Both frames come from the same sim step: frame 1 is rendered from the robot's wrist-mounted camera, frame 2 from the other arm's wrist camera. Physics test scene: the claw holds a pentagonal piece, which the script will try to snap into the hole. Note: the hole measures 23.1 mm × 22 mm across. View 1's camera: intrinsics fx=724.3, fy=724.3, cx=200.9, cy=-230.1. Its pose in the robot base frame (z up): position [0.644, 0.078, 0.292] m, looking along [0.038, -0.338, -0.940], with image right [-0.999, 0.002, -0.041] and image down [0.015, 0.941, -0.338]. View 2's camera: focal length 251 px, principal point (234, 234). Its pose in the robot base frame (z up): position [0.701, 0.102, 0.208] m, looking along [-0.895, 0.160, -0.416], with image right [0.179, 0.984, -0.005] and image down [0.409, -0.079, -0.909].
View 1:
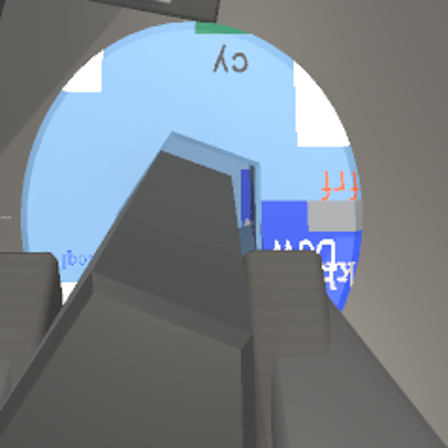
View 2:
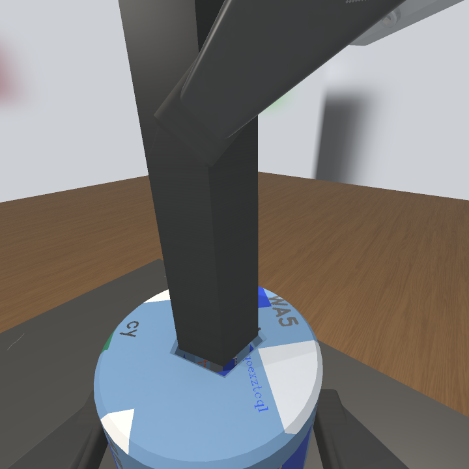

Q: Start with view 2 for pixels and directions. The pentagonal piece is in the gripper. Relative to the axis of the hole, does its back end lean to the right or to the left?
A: Left
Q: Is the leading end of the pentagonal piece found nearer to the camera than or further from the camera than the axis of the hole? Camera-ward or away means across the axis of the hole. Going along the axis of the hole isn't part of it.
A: Nearer
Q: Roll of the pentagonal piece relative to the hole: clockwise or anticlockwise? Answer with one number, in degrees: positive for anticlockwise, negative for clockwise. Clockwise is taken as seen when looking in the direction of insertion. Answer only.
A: 0
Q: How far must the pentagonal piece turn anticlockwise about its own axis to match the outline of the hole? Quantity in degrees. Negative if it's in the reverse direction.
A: 0
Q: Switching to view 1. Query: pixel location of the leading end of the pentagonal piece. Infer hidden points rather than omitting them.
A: (180, 218)
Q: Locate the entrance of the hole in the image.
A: (195, 216)
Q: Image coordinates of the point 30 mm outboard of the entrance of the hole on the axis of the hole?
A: (187, 275)
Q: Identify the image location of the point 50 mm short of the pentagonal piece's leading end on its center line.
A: (157, 325)
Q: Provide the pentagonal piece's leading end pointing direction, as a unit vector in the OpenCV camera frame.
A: [0.02, 0.37, 0.93]
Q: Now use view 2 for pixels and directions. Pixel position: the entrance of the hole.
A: (218, 333)
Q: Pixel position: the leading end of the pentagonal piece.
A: (218, 334)
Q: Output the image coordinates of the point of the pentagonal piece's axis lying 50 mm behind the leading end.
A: (200, 124)
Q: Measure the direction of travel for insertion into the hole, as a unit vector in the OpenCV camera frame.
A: [0.00, 0.91, 0.40]
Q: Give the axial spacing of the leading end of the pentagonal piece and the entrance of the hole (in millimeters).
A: 2.1 mm
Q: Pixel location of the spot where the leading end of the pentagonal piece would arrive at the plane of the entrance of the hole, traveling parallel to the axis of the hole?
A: (218, 340)
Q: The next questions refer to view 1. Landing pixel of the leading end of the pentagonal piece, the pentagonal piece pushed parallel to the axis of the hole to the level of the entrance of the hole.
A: (180, 214)
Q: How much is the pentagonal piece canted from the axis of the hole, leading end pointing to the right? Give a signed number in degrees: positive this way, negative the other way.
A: -1
